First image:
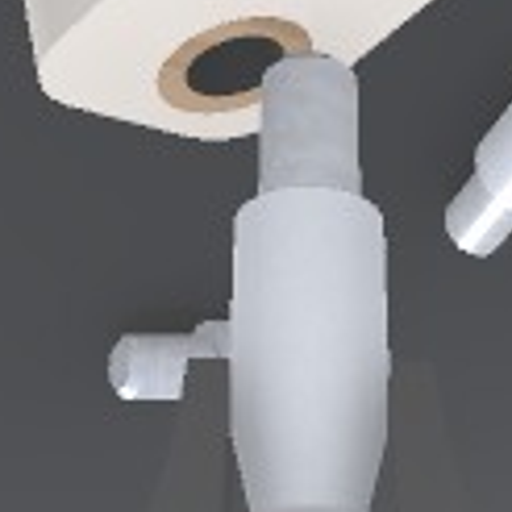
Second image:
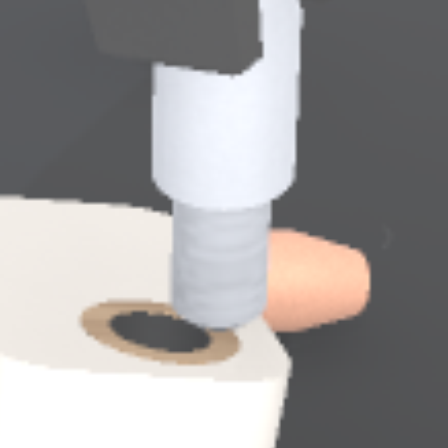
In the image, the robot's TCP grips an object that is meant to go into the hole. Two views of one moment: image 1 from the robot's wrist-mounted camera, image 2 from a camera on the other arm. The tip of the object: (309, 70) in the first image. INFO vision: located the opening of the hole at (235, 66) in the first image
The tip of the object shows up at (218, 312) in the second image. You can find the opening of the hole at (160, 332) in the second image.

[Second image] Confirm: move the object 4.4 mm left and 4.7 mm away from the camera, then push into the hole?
Not yet. That move goes the wrong way. Swing the object's rear end 8 degrees right and 14 degrees away from the camera, pivoting on its leading end. Shift the object 4.4 mm left and 4.7 mm toward the camera. Then slide it straight in.
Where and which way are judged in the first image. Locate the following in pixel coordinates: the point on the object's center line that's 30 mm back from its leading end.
(309, 434)
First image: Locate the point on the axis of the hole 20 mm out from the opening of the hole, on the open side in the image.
(301, 288)
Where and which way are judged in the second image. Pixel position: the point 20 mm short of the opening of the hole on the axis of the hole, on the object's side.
(203, 105)
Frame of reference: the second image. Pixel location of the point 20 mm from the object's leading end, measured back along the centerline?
(224, 108)
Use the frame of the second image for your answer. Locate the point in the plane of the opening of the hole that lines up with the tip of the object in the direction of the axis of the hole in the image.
(216, 322)
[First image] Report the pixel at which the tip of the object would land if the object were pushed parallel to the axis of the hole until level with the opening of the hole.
(306, 61)
